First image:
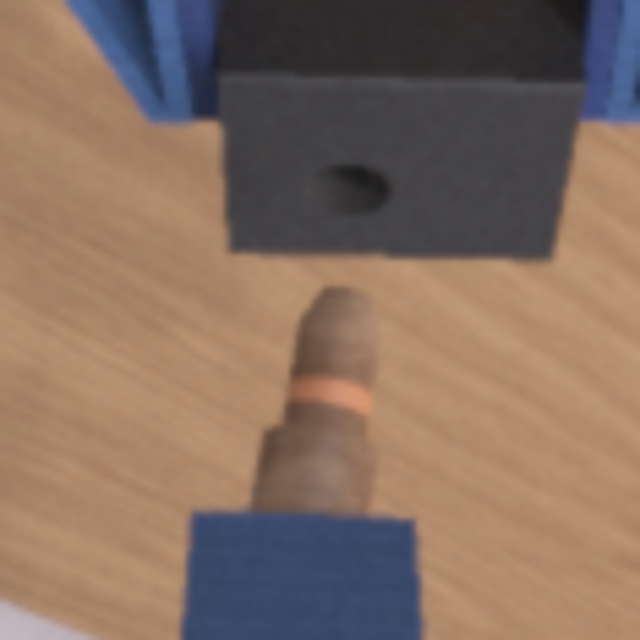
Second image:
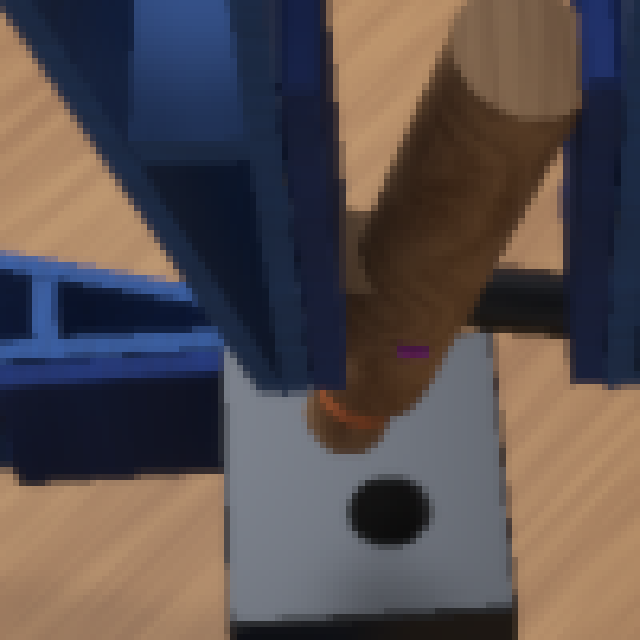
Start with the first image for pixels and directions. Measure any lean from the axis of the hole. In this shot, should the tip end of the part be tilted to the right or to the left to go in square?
It should be tilted to the left.
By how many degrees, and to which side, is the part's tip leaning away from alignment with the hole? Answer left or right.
9 degrees, right
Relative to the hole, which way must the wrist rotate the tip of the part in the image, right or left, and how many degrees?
Left, 9 degrees
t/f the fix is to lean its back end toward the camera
true
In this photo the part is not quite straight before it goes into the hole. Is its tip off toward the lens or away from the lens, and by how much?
Toward the lens, 15°
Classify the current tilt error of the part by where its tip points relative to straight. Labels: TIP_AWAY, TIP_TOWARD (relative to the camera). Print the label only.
TIP_TOWARD
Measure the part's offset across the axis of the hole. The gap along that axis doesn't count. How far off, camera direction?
3.3 mm too close to the camera.
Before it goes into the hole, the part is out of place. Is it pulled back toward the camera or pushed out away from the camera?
Pulled back
